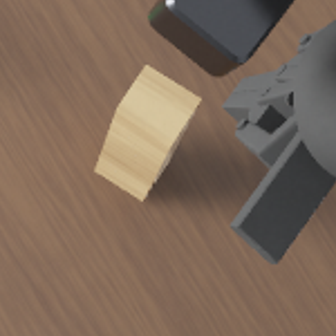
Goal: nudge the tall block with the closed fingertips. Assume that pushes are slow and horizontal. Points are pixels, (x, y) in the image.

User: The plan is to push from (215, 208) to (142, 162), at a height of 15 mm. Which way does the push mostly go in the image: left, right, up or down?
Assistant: left

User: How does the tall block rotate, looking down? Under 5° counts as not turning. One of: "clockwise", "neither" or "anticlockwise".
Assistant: neither
